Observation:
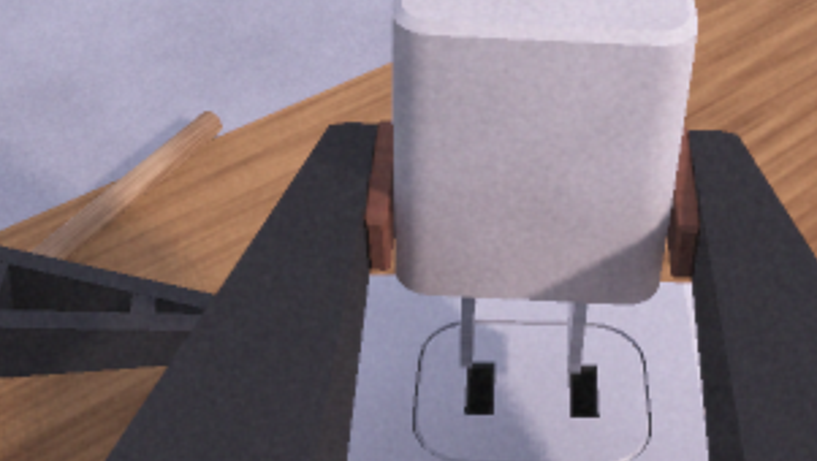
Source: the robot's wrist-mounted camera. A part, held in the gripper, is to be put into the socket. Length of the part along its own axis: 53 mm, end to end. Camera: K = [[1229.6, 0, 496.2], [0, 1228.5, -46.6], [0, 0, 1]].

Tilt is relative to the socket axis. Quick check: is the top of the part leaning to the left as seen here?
No.
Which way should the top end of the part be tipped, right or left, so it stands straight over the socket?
It should be tipped left.
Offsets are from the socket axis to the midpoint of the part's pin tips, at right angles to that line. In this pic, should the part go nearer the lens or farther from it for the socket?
Farther
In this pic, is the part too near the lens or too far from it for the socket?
Too near
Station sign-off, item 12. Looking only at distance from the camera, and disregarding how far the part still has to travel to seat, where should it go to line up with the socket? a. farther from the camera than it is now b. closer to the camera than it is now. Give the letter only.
a
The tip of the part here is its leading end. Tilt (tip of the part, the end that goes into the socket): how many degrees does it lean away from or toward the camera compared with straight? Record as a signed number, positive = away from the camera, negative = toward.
4°
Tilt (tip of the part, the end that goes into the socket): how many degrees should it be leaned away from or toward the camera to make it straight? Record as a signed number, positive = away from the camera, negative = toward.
-4°
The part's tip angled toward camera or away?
away
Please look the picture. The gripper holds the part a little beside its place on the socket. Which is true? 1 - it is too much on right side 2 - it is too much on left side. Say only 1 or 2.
2
